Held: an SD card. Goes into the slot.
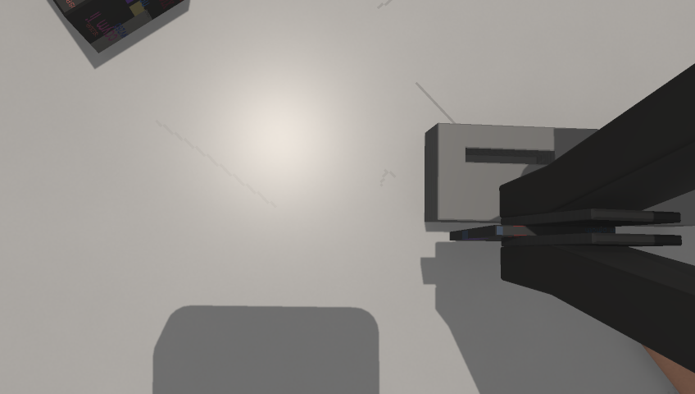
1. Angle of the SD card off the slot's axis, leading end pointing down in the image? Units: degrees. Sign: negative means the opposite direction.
1
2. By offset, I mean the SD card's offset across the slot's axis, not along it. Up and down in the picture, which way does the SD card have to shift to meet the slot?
Up
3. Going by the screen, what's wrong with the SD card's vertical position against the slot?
It's low
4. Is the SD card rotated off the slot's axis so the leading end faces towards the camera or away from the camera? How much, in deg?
0 degrees
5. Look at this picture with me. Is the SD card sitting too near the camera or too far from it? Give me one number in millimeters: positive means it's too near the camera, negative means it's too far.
+16 mm
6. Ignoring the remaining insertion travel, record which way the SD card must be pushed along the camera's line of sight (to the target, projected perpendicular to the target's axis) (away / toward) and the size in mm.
Away, 16 mm
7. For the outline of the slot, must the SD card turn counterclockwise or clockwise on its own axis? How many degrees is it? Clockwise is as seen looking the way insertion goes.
0 degrees
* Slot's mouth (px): (511, 156)
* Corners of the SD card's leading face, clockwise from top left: (449, 231), (544, 233), (545, 241), (449, 240)
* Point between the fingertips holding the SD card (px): (538, 233)
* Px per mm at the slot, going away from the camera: 3.4
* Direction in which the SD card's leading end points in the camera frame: [-0.10, 0.10, 0.99]
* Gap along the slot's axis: 19 mm
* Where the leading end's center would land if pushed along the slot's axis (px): (473, 237)
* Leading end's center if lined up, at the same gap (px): (539, 145)
